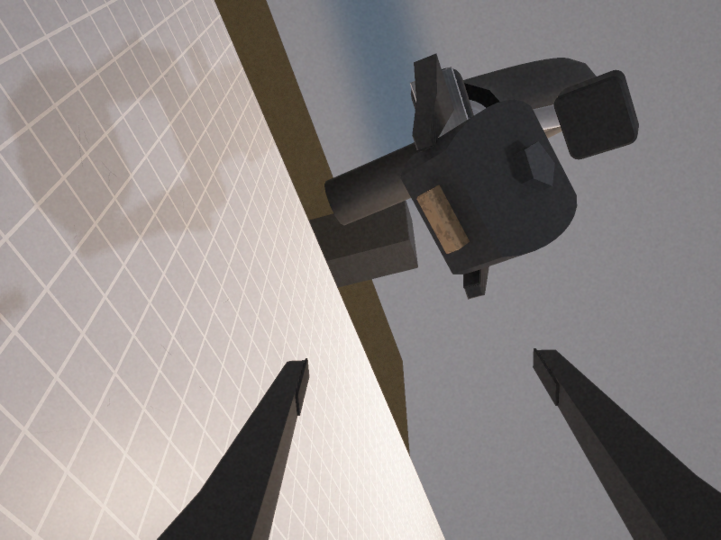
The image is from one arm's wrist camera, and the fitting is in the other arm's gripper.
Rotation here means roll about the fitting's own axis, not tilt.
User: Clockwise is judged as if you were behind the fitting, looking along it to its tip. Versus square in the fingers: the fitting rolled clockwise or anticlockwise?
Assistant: clockwise

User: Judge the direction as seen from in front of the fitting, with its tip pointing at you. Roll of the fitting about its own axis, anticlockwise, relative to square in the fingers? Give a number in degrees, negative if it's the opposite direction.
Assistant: 13

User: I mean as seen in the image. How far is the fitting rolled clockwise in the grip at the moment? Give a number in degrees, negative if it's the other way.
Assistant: -13

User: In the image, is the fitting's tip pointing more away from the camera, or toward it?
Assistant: toward
